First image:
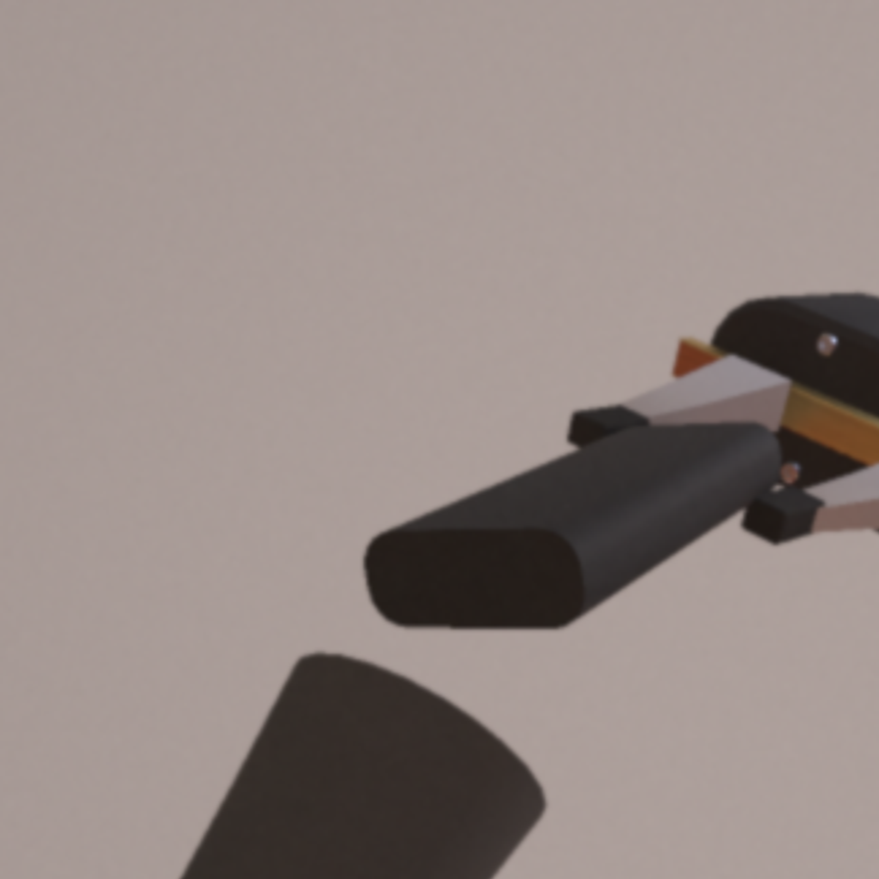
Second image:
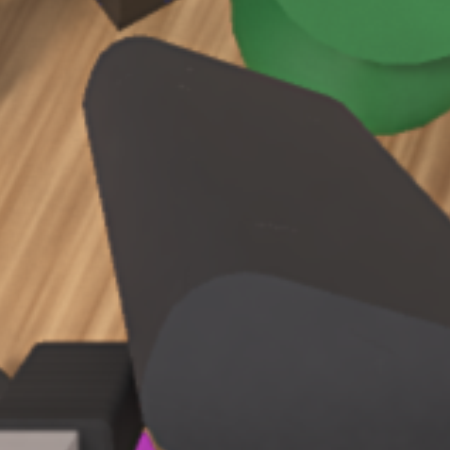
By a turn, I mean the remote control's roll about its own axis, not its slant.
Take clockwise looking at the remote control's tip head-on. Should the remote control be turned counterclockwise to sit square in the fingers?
No

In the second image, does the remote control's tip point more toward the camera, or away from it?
Away

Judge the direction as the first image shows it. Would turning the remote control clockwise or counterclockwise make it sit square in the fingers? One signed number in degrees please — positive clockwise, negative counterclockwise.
+21.6

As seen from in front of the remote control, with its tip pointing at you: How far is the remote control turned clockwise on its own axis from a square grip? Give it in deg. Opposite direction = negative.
-21.6

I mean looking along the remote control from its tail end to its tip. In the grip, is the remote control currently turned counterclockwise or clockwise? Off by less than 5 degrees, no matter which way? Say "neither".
Clockwise
